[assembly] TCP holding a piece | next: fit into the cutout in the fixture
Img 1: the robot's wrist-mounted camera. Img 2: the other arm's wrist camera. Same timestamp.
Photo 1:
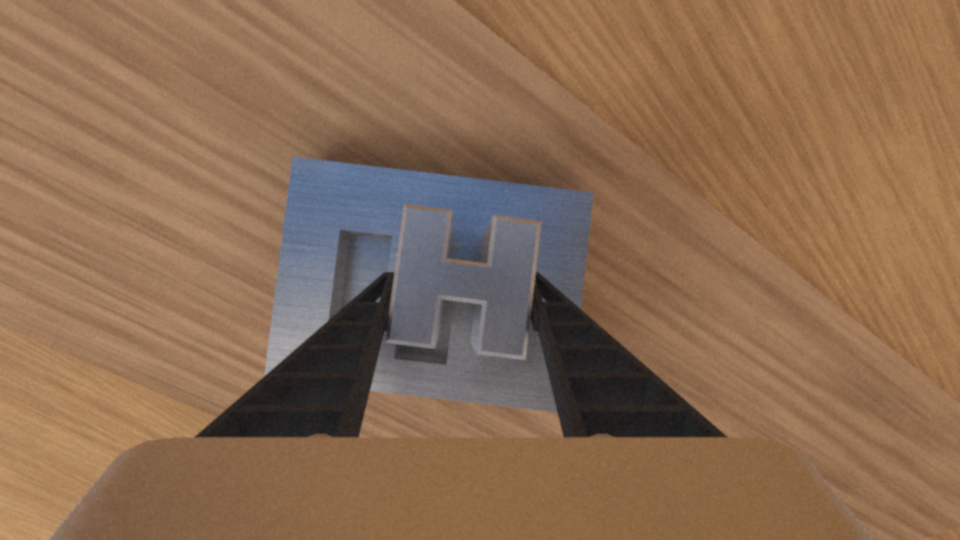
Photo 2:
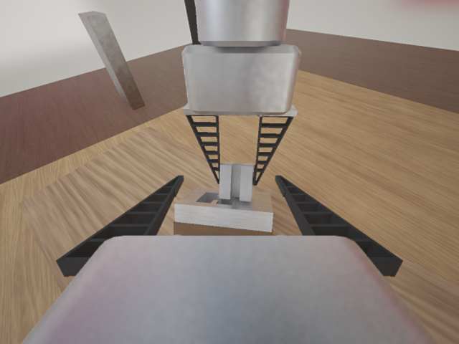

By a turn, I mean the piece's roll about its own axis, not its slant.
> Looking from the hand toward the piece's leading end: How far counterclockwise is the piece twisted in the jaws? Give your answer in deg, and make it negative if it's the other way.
-7
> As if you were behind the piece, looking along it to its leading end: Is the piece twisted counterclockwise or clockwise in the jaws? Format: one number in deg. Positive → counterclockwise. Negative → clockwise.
-7
